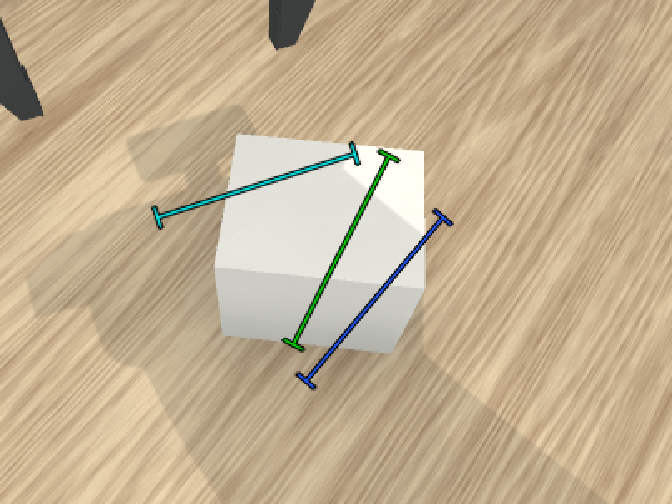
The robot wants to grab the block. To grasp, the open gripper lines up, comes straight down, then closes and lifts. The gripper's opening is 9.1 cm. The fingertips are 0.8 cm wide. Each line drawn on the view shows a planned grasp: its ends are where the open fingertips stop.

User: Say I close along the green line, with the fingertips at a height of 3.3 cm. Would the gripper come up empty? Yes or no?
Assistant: No
